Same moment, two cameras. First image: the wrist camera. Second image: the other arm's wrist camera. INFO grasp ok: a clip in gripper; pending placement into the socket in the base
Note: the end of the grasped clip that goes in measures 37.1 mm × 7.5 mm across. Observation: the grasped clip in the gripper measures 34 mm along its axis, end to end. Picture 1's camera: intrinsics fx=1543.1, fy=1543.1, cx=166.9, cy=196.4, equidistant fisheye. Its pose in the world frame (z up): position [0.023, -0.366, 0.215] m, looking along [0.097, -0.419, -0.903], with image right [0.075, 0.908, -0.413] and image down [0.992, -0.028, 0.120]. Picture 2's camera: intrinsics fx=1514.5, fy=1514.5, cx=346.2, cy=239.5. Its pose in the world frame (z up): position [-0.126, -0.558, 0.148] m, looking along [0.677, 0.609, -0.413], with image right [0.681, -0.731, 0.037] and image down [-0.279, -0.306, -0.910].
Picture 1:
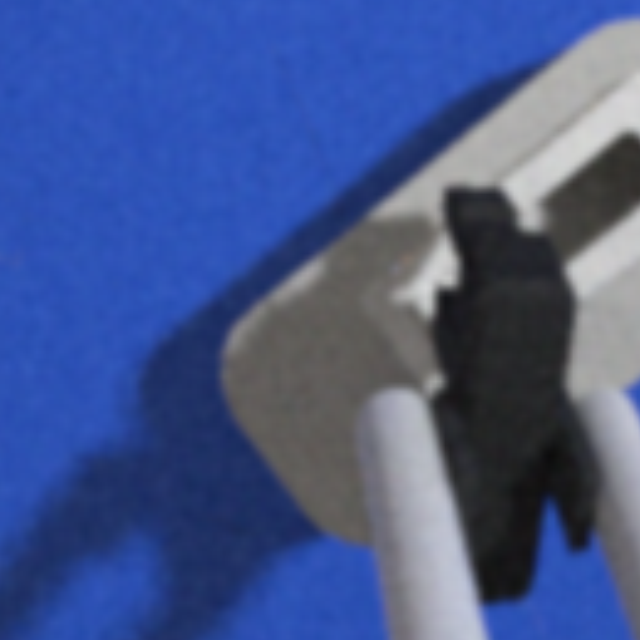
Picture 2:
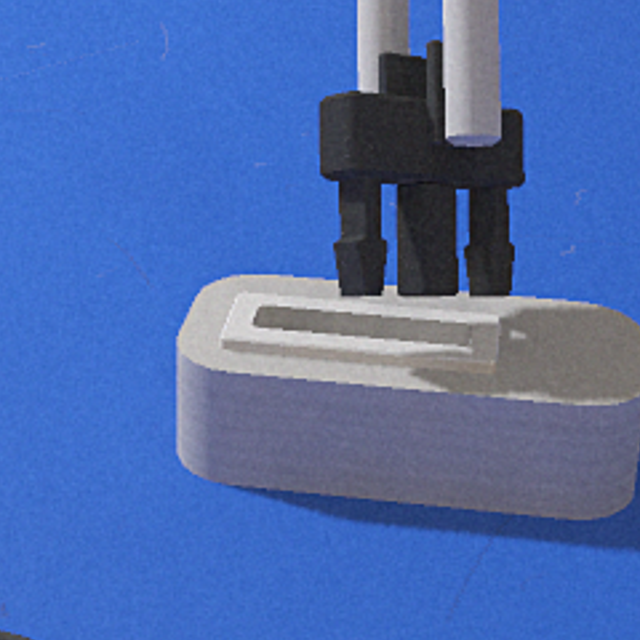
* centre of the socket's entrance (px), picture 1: (536, 245)
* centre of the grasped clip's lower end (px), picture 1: (461, 309)
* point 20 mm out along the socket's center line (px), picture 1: (503, 271)
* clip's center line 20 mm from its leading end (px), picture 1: (488, 392)
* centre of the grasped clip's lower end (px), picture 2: (428, 296)
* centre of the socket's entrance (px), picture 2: (362, 325)
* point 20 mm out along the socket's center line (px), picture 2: (367, 220)
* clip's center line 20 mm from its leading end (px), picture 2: (425, 181)
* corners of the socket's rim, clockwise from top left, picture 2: (259, 304), (473, 323), (471, 347), (250, 327)
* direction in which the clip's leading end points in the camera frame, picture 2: [0.02, 1.00, -0.07]
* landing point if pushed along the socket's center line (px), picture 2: (426, 329)
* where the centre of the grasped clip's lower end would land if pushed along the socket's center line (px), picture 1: (473, 299)
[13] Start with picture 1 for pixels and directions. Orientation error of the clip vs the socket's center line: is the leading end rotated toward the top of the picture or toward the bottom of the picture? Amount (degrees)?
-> 16° up
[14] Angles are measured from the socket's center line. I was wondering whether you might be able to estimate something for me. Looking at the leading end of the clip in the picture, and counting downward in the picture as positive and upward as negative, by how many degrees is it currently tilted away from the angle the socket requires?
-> -16°
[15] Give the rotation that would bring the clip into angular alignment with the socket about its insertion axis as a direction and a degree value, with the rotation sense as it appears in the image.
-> clockwise 45 deg
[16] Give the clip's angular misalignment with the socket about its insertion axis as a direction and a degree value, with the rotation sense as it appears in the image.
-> anticlockwise 45 deg
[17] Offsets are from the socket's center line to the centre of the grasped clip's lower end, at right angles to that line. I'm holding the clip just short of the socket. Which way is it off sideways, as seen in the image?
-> Left.
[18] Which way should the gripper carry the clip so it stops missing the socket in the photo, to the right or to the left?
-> It should carry it to the right.
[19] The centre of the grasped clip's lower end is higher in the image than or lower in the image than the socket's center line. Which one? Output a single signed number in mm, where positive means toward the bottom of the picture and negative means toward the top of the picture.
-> +7.6
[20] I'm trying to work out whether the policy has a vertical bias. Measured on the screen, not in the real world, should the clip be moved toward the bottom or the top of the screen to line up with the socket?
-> Top
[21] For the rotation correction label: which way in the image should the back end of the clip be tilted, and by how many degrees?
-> Left, 22°
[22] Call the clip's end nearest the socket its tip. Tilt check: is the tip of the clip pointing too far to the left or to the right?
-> left
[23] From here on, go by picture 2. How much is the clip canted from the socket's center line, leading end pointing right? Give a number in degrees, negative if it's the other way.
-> +4
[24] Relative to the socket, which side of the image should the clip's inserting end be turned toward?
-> Left
